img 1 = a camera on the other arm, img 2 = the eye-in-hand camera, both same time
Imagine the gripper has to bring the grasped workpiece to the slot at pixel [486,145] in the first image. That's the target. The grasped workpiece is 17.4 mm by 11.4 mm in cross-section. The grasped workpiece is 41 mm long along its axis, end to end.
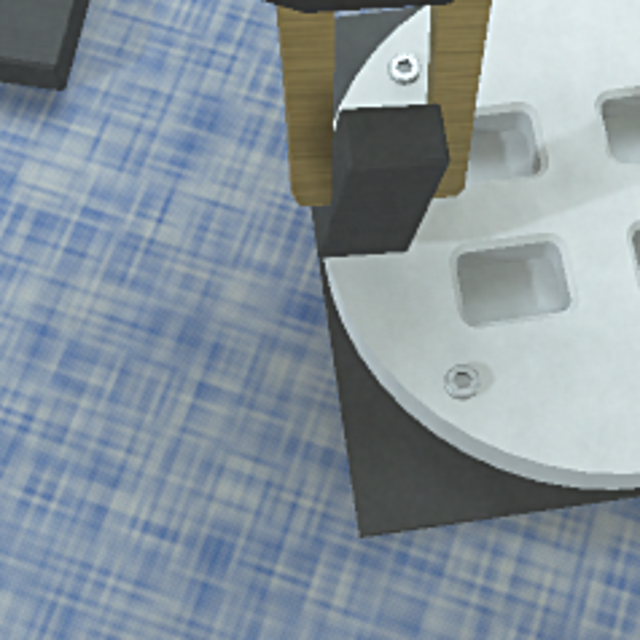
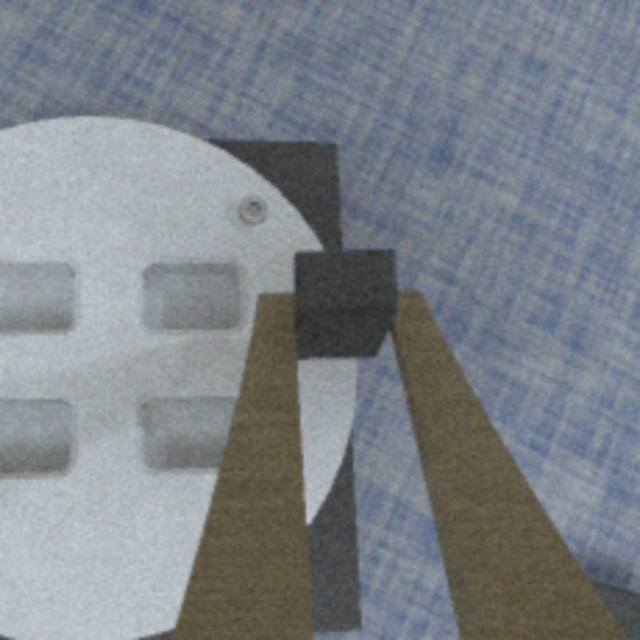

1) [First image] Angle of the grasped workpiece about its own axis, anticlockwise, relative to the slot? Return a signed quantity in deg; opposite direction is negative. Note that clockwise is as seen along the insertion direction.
-0.8
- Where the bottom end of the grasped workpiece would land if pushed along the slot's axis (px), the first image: (359, 249)
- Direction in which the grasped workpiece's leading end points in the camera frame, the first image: [-0.14, 0.40, 0.91]
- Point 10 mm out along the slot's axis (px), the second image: (196, 425)
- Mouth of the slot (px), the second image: (193, 431)
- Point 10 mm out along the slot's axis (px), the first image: (490, 123)
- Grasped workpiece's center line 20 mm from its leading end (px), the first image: (376, 185)
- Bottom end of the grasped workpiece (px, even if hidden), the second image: (334, 332)
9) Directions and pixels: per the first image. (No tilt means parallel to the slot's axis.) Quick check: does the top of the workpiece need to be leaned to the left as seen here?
Yes.
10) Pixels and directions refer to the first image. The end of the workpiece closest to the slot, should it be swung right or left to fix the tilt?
It should be swung right.
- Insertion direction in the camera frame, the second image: [-0.16, 0.25, 0.95]
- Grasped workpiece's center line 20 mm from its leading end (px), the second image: (339, 309)
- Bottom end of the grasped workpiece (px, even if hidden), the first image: (359, 229)
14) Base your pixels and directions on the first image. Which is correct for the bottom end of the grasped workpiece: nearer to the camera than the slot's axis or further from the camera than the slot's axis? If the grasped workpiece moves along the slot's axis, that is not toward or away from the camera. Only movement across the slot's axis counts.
Nearer
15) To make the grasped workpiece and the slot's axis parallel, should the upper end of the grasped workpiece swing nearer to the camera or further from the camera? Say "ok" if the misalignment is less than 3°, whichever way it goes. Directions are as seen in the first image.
ok
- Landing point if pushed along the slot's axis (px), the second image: (325, 342)
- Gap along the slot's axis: 10.1 mm
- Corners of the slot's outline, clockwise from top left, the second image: (142, 396), (243, 395), (244, 466), (142, 469)
